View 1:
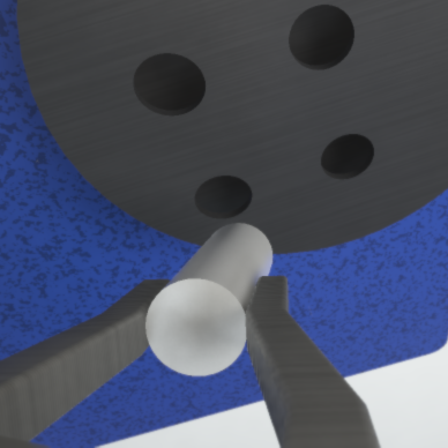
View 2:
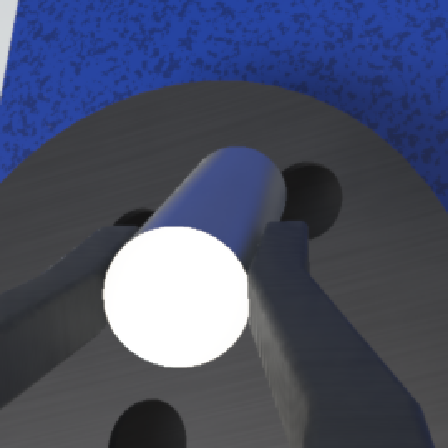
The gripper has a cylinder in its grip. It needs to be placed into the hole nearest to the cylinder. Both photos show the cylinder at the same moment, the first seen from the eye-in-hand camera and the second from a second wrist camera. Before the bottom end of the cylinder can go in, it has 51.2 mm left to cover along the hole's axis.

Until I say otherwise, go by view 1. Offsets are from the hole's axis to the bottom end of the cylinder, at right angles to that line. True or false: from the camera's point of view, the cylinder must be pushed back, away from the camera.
True
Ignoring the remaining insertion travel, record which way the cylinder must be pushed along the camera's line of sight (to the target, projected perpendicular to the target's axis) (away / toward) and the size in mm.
Away, 10 mm
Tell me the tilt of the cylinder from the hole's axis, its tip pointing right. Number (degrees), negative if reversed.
13
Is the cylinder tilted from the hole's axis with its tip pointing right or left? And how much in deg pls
13° right
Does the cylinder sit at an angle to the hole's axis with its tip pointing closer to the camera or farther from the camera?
farther
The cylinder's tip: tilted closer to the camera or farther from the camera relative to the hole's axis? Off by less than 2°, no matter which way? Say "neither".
farther
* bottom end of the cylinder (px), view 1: (238, 256)
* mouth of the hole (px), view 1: (223, 197)
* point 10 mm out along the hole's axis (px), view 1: (225, 210)
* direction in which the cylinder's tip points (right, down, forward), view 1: [0.00, -0.12, 0.99]
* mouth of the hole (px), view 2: (303, 200)
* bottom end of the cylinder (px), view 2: (237, 194)
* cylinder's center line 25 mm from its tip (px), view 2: (220, 222)
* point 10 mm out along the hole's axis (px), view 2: (295, 193)
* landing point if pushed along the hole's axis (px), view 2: (294, 228)
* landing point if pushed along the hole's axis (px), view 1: (227, 182)
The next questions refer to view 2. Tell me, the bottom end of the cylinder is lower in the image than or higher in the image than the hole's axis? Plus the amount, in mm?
10 mm lower
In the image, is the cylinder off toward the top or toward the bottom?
Bottom
